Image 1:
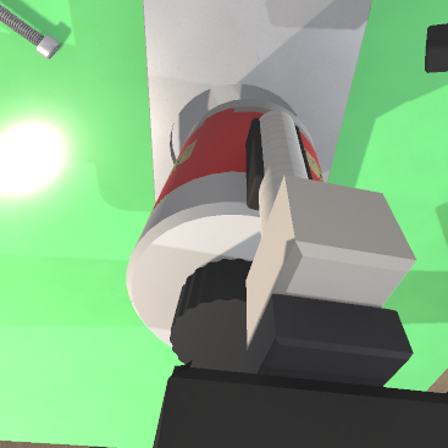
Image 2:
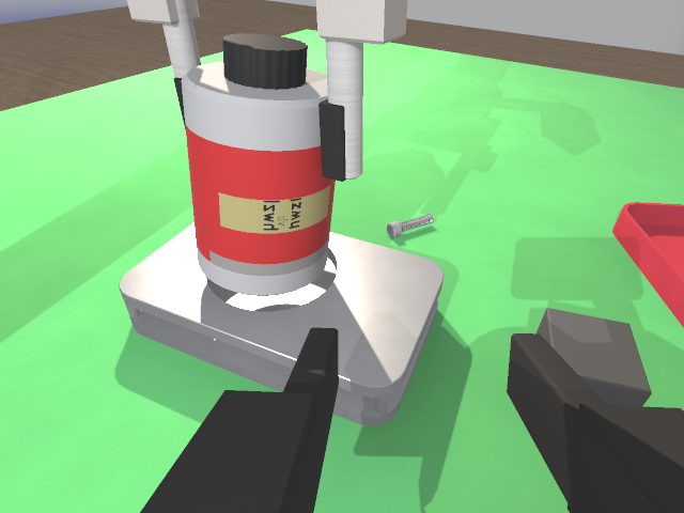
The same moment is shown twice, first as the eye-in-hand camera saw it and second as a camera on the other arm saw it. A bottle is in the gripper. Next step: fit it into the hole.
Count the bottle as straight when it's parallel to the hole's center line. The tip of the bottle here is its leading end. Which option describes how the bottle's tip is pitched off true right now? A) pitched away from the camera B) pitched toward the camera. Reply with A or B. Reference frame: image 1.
A
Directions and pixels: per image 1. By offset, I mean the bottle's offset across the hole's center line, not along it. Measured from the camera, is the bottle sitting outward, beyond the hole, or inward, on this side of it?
Outward
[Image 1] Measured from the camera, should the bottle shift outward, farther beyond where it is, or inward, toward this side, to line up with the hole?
Inward
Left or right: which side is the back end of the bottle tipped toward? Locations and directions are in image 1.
Left
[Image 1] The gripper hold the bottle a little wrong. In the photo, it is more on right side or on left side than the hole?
Right side
